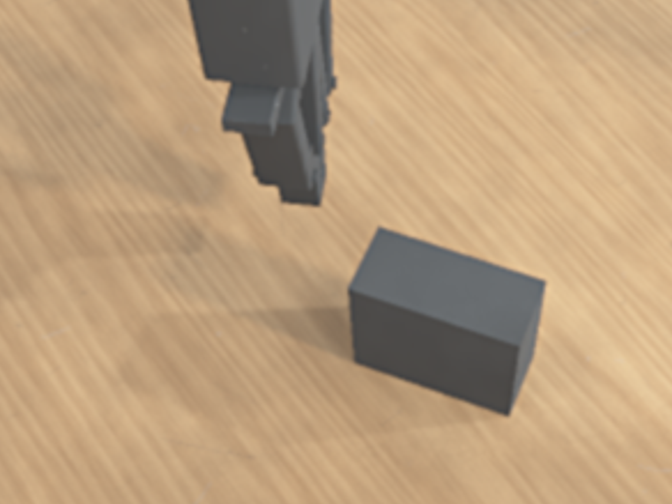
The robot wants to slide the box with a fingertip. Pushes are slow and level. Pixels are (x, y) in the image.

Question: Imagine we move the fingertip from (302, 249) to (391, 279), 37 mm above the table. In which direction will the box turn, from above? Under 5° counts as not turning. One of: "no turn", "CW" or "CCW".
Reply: no turn
